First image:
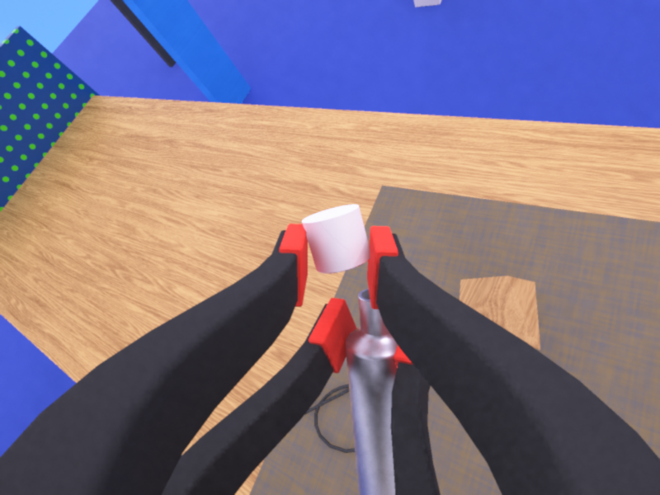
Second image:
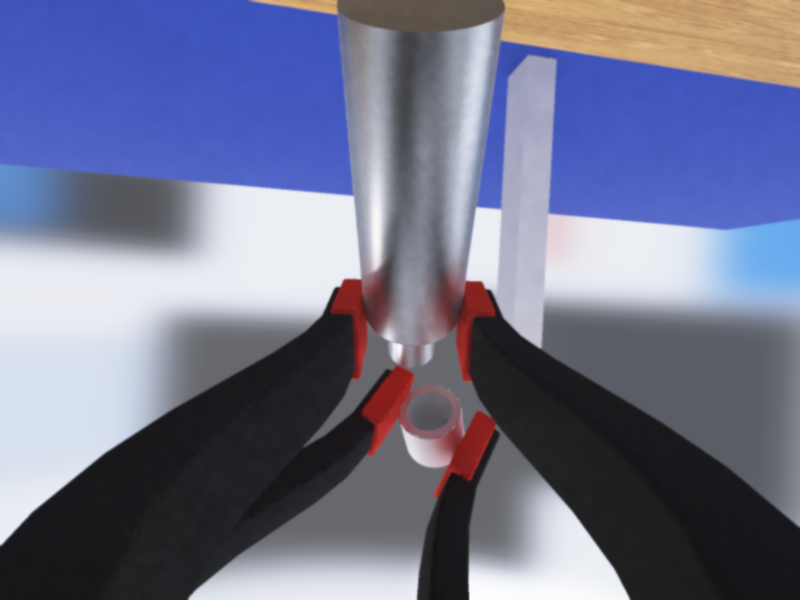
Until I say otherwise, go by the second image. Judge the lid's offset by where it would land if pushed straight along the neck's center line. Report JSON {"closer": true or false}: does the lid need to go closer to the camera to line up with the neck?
{"closer": false}
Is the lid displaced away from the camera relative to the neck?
No
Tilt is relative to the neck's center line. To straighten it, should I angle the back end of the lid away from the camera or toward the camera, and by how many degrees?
Away from the camera, 4 degrees
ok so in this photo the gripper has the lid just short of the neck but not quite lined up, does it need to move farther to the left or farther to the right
farther to the left
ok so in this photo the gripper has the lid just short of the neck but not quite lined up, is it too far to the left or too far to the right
too far to the right
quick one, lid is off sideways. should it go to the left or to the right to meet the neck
to the left
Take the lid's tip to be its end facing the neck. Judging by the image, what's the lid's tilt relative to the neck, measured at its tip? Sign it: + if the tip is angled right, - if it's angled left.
-9°
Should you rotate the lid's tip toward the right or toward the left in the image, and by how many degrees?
Toward the right, 9°
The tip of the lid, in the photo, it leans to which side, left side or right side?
left
